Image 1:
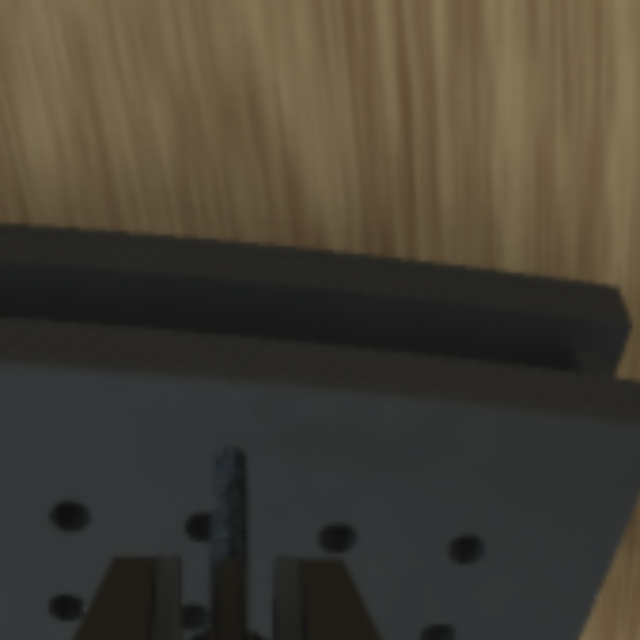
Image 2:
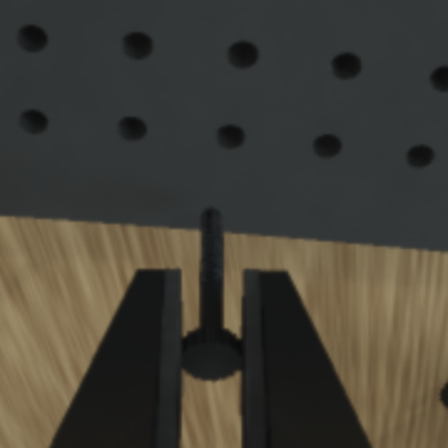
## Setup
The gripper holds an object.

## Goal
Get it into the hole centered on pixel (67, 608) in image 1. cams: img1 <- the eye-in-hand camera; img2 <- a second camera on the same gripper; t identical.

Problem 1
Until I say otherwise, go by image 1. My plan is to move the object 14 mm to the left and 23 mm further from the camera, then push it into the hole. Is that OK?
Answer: Yes. It's already straight, so go ahead.
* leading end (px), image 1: (229, 458)
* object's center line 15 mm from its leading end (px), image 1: (229, 587)
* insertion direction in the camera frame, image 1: [0.02, -0.74, 0.67]
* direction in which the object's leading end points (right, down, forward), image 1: [0.01, -0.74, 0.67]
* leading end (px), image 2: (211, 214)
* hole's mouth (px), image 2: (346, 66)
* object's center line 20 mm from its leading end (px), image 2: (211, 331)
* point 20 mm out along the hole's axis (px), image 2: (366, 174)
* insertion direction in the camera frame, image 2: [0.01, -0.75, 0.66]
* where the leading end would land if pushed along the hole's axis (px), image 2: (212, 200)
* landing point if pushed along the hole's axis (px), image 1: (229, 438)

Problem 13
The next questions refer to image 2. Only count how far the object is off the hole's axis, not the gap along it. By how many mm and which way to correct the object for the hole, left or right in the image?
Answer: 18 mm right
